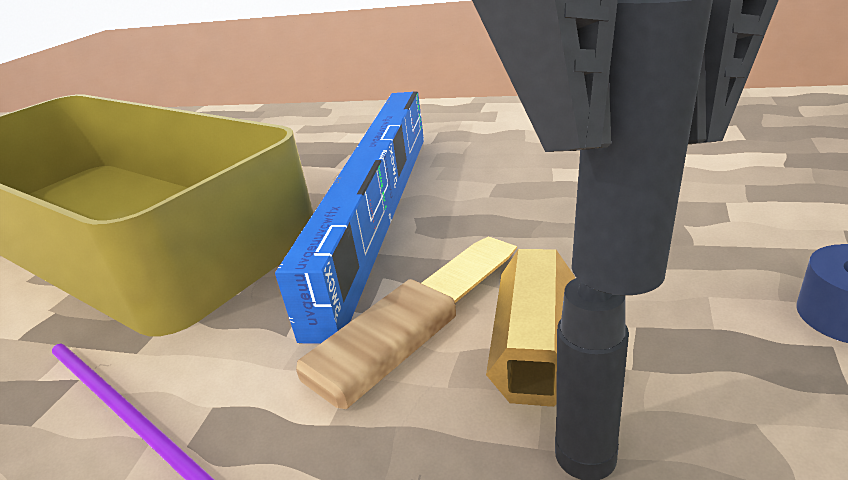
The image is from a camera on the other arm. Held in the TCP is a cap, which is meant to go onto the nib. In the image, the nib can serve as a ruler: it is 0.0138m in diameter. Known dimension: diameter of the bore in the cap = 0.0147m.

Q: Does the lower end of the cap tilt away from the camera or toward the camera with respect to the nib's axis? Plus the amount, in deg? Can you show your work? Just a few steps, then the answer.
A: Lower end at [617, 270]
30 mm back along its center line: [636, 113]
If it were straight, that would be at [629, 116]
The difference has a component of 3.9 px away from the camera
At about 2.22 px/mm, that's 3.9 / 2.22 = 1.8 mm
Its top leans asin(1.8 / 30) = 3° that way, so its lower end points toward the camera
Final answer: Toward, 3 degrees
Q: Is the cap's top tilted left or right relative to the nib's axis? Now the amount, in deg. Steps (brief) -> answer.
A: Lower end at [617, 270]
30 mm back along its center line: [636, 113]
If it were straight, that would be at [629, 116]
The difference has a component of 7.0 px right
At about 6.67 px/mm, that's 7.0 / 6.67 = 1.0 mm
Its top leans asin(1.0 / 30) = 2° that way, so its lower end points left
Final answer: Right, 2 degrees
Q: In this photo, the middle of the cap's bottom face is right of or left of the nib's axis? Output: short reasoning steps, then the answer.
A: Lower end at [617, 270], nib at [595, 266]
Gap along the axis ≈ 5.3 mm
Pushed straight on, it lands at [615, 293]
Its miss has a component of 21.1 px right
Scale that way ≈ 5.3 px/mm
Offset = 21.1 / 5.3 = 4.0 mm
Final answer: Right
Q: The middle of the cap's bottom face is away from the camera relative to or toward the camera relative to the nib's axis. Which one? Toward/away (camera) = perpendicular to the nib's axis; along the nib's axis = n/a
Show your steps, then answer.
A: Lower end at [617, 270], nib at [595, 266]
Gap along the axis ≈ 5.3 mm
Pushed straight on, it lands at [615, 293]
Its miss has a component of 24.8 px toward the camera
Scale that way ≈ 2.97 px/mm
Offset = 24.8 / 2.97 = 8.4 mm
Final answer: Toward
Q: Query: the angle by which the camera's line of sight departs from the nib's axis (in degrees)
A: 55 degrees
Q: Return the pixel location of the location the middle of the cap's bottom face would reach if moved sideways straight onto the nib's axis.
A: [597, 245]
